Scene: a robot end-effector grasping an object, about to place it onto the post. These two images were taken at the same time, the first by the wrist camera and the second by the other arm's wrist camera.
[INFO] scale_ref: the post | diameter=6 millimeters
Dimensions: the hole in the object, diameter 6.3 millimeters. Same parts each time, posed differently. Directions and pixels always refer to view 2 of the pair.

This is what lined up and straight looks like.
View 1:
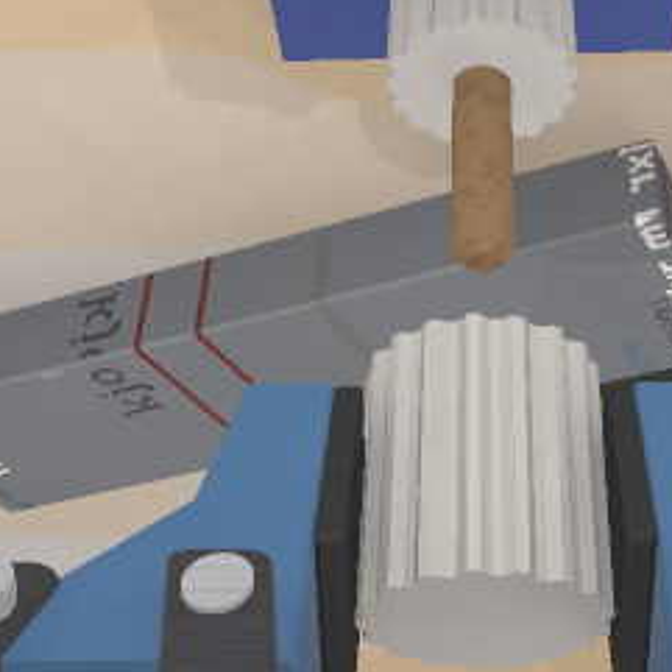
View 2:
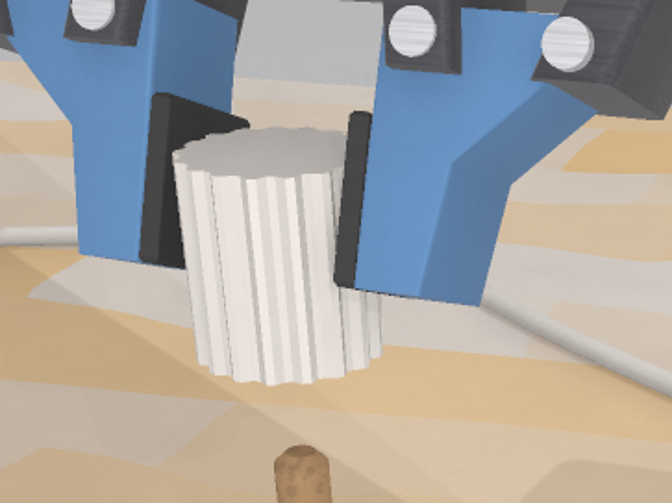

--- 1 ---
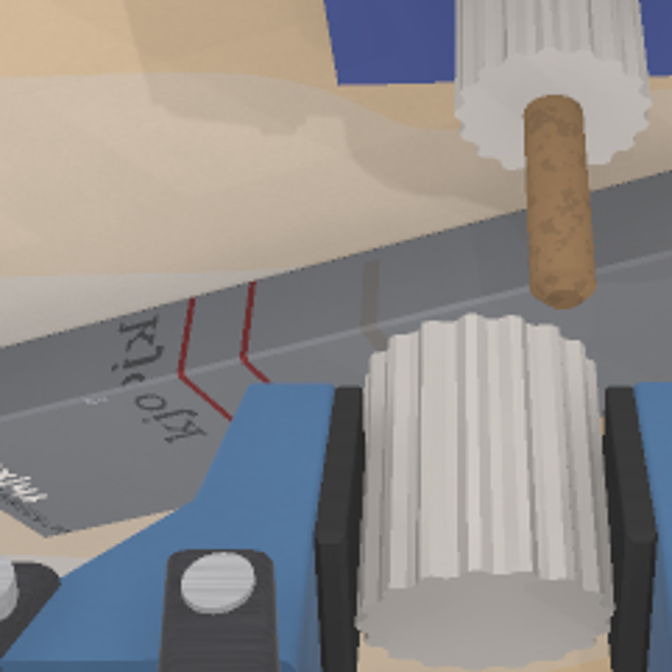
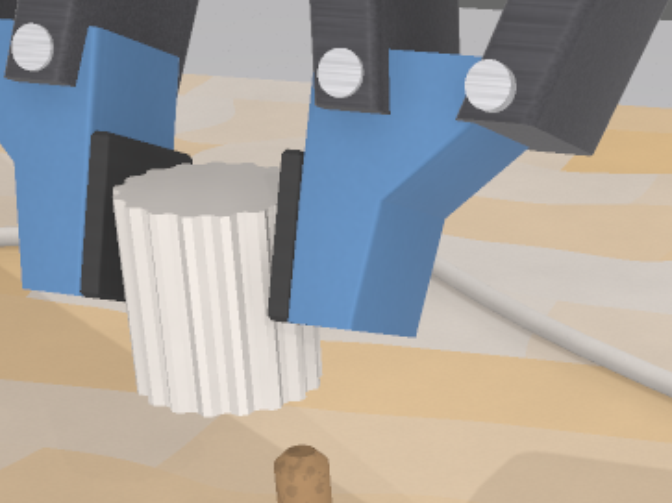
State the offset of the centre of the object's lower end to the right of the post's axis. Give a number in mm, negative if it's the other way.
-7
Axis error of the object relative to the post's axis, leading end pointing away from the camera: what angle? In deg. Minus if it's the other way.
0
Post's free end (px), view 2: x=300, y=451

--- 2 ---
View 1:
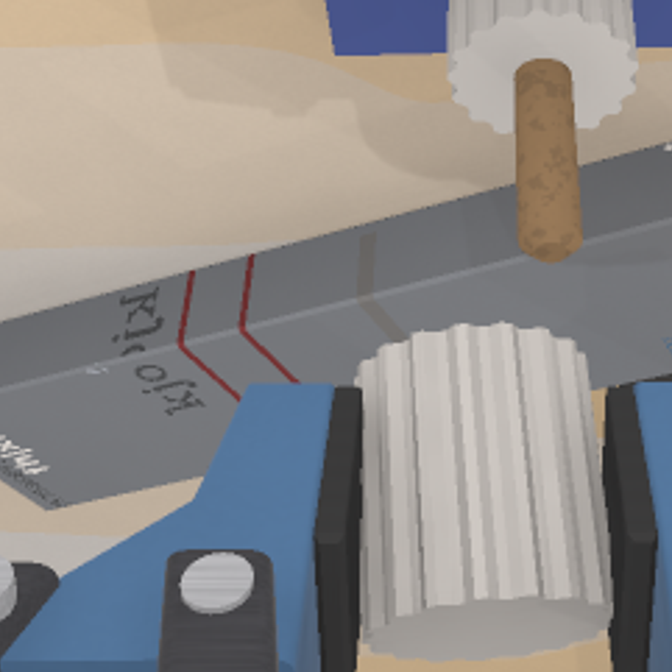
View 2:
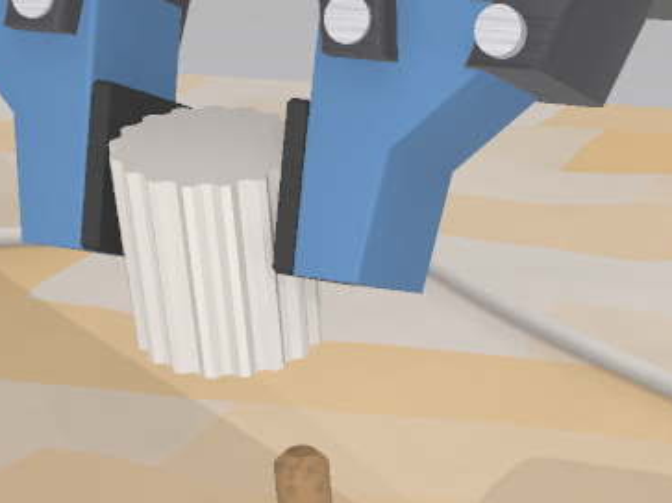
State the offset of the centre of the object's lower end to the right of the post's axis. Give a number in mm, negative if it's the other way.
-6
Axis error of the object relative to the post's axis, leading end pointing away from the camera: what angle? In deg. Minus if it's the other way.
+9
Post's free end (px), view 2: x=300, y=451

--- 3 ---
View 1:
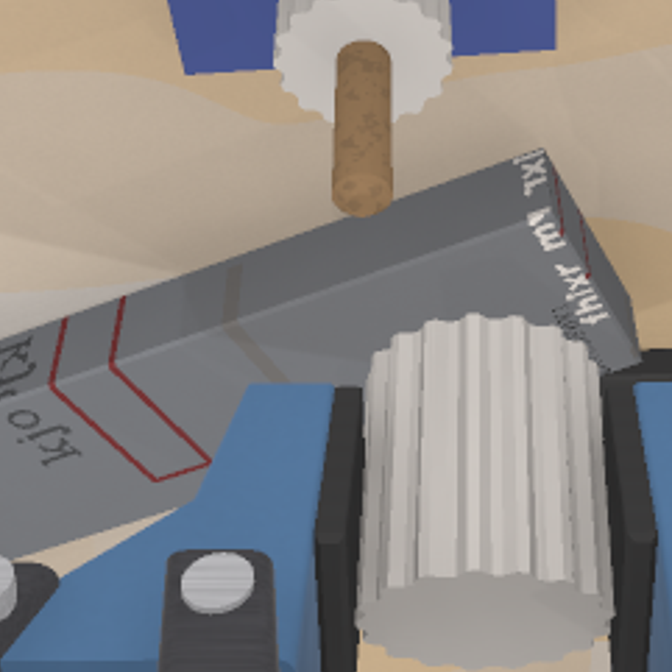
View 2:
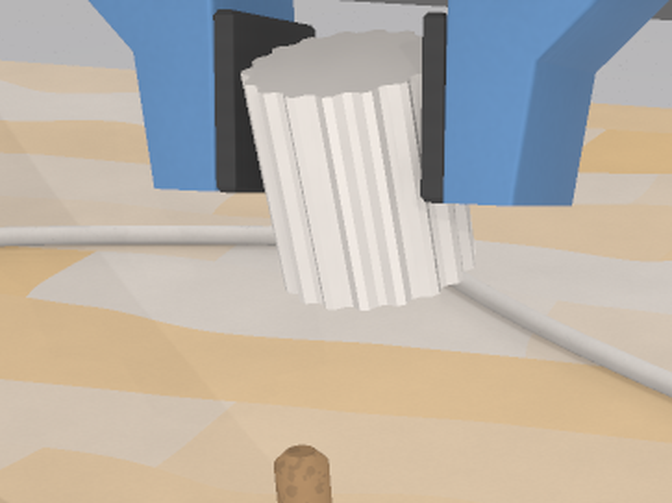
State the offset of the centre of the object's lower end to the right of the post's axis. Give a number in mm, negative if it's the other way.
+10
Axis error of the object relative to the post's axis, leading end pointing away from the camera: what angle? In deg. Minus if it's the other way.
+4
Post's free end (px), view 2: x=300, y=451

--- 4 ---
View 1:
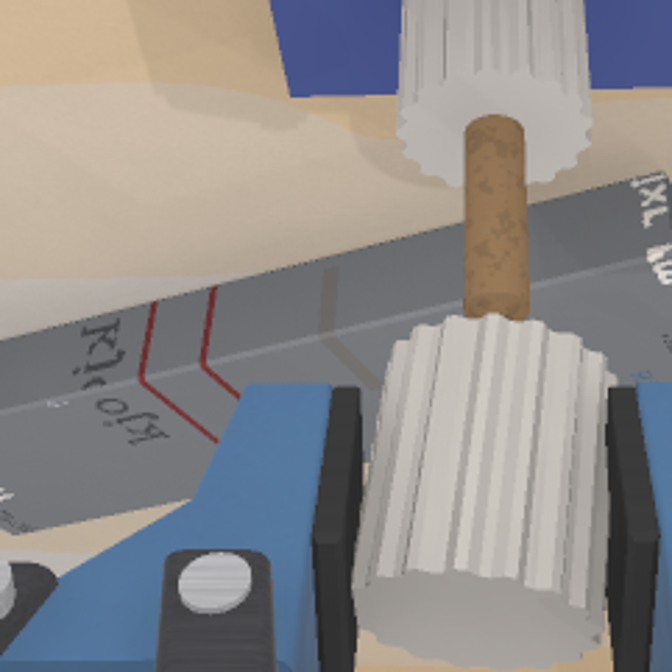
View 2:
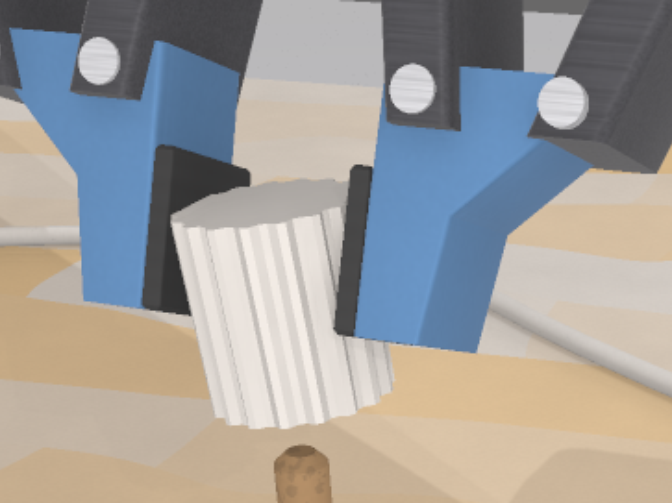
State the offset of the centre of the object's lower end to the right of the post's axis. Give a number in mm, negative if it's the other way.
+1
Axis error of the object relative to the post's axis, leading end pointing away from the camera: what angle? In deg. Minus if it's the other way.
-4
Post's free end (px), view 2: x=300, y=451

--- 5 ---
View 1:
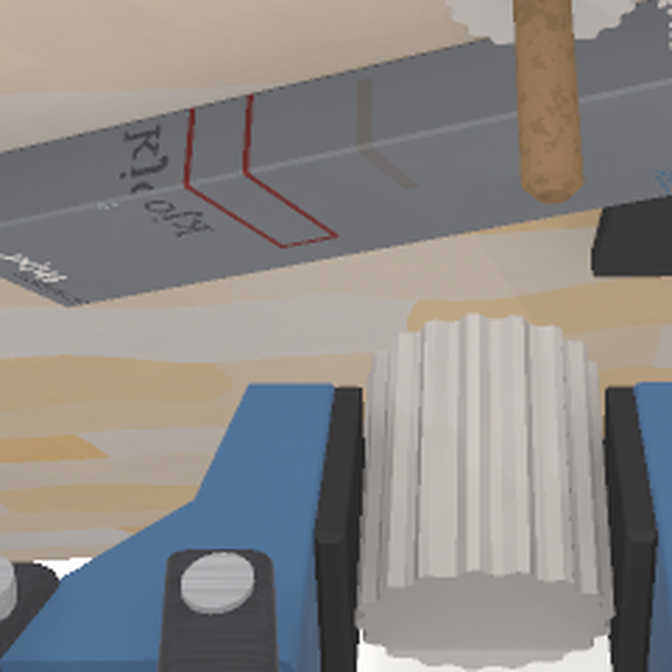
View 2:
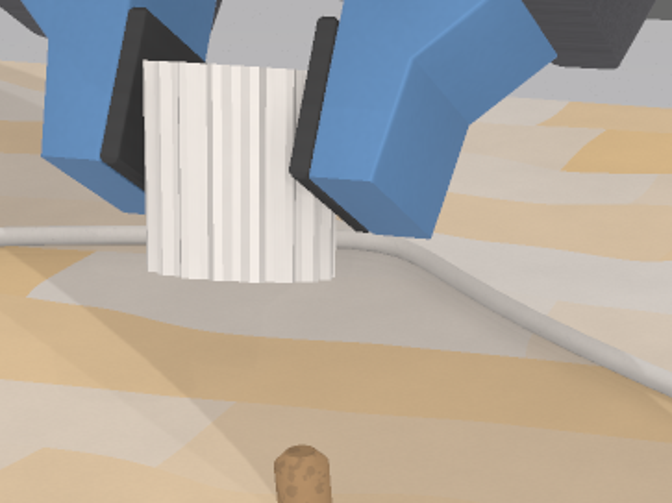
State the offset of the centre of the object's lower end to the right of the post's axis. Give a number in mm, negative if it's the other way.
-4
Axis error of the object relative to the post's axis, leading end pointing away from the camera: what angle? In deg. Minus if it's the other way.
-13
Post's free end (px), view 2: x=300, y=451
